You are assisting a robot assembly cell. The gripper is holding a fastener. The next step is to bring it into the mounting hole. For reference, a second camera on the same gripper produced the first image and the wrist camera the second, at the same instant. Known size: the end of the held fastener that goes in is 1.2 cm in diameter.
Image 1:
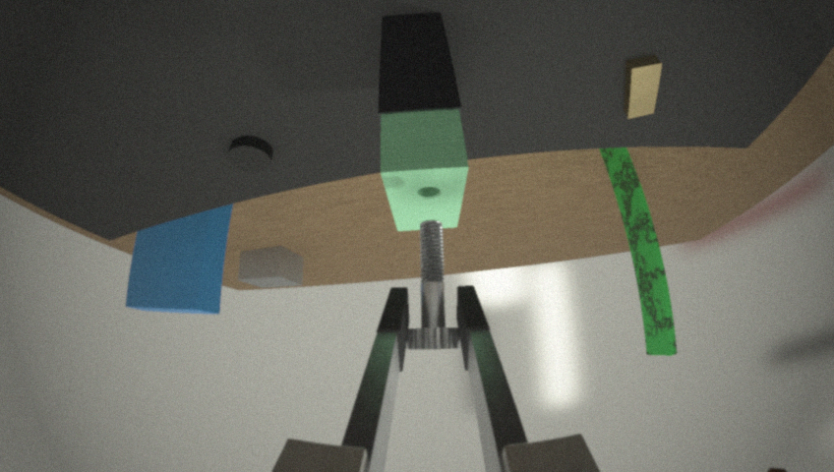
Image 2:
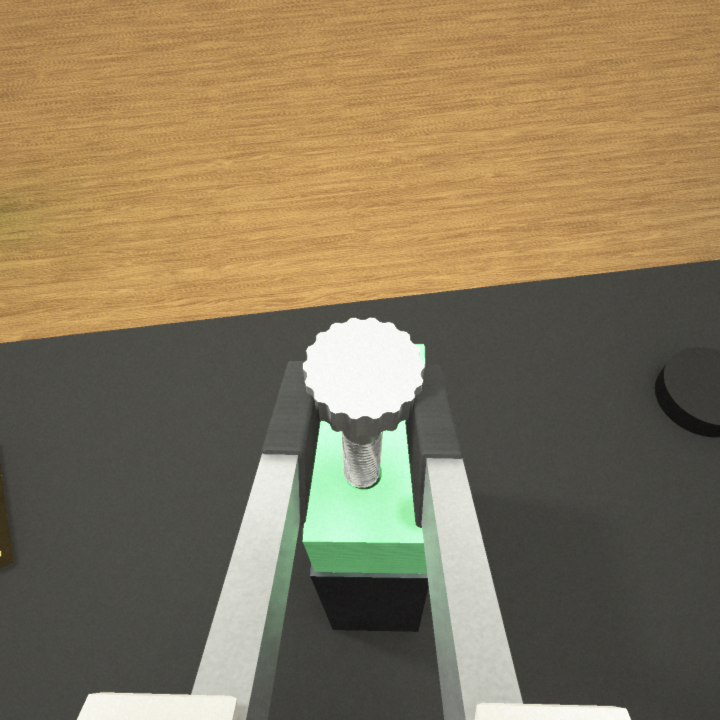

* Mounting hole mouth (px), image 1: [428, 193]
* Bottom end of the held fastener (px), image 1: [431, 224]
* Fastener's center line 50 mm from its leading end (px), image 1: [433, 323]
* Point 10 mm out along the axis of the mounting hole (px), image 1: [429, 209]
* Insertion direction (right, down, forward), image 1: [-0.06, -0.94, 0.33]
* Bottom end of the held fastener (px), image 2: [361, 471]
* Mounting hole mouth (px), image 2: [364, 471]
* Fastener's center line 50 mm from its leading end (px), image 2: [363, 391]
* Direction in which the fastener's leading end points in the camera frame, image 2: [-0.01, 0.56, 0.83]
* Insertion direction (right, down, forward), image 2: [0.04, 0.56, 0.83]
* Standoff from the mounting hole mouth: 23.0 mm
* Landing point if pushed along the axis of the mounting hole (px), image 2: [363, 497]
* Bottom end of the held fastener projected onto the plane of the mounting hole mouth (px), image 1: [428, 184]
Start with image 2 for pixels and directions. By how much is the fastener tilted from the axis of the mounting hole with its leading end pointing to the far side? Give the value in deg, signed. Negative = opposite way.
0
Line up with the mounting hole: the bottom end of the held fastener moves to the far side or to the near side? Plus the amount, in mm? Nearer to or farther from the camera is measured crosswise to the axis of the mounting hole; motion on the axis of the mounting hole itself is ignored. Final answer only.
Far side, 9.7 mm
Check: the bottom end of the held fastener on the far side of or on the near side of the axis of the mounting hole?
Near side
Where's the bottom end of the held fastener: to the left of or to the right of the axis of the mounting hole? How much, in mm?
Left, 0.9 mm
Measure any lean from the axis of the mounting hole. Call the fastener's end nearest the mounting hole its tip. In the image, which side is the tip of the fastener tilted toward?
Left
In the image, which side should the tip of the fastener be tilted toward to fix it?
Right
